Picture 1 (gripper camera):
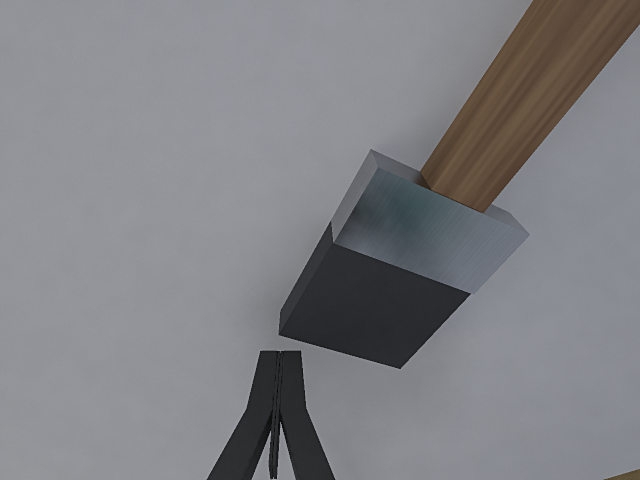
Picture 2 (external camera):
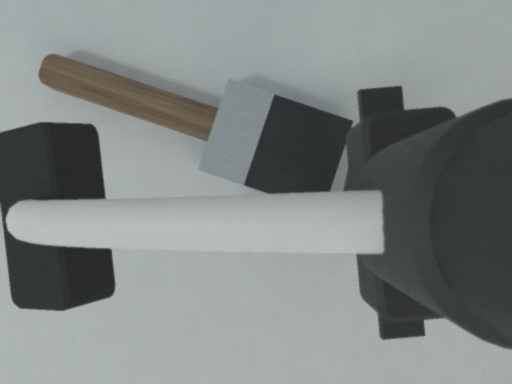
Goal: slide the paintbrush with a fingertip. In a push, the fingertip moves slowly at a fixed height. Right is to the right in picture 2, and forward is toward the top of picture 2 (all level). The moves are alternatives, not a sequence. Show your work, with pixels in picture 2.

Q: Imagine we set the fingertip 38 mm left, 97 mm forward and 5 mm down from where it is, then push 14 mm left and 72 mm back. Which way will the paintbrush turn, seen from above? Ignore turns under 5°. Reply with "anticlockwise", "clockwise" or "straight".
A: Center of mass: (221, 128)
Path: (274, 32) to (250, 163)
Looking along the push, its line passes 19 mm left of the center of mass.
Pushing on the left turns it clockwise.
Answer: clockwise

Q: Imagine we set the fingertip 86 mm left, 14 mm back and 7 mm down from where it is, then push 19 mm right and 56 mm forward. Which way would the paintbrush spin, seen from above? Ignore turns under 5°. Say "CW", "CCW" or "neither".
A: Center of mass: (221, 128)
Path: (187, 233) to (221, 131)
The line of the push goes through the center of mass.
That leaves almost no lever to turn it.
Answer: neither

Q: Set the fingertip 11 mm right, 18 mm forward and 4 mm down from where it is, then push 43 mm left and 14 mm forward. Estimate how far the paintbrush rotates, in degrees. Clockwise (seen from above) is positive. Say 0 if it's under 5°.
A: Center of mass: (221, 128)
Path: (365, 176) to (286, 149)
The line of the push goes through the center of mass.
That leaves almost no lever to turn it.
Answer: 0

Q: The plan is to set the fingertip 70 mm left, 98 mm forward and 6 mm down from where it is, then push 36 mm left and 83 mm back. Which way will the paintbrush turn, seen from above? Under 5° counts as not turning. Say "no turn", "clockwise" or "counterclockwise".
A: Center of mass: (221, 128)
Path: (217, 31) to (151, 182)
Looking along the push, its line passes 23 mm right of the center of mass.
Pushing on the right turns it counterclockwise.
Answer: counterclockwise
